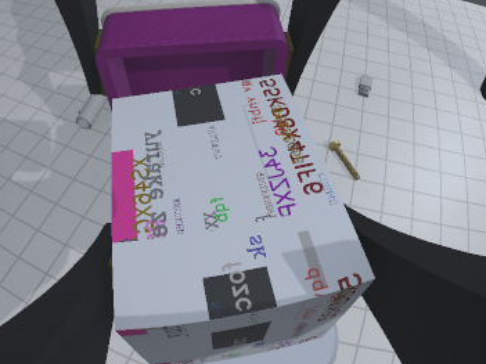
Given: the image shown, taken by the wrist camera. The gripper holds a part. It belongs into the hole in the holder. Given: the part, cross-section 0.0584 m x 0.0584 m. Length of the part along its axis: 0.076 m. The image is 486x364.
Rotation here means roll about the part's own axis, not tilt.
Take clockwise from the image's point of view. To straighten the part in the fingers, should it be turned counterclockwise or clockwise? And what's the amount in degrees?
0°

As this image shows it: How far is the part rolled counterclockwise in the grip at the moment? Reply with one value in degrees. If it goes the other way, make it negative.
0

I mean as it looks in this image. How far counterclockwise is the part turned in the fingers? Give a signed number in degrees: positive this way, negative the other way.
0
